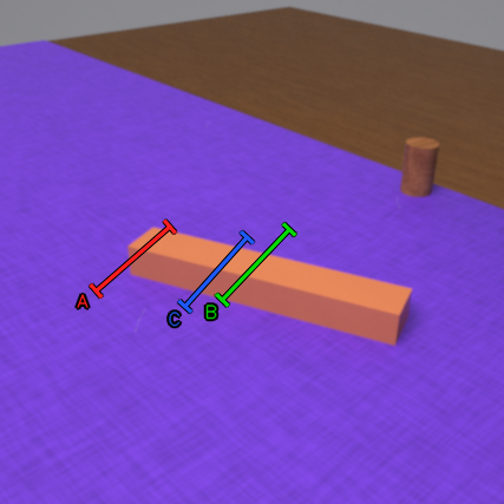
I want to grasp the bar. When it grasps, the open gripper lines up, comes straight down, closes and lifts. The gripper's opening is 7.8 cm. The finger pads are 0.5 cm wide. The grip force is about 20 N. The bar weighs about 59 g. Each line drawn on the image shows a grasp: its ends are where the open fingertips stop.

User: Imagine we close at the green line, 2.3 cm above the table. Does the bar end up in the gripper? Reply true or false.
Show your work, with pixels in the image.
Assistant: Open fingertips: (222, 299) and (289, 229)
Way in: clear.
Between the pads: nothing. They close 0.5 cm short of it.
Answer: false
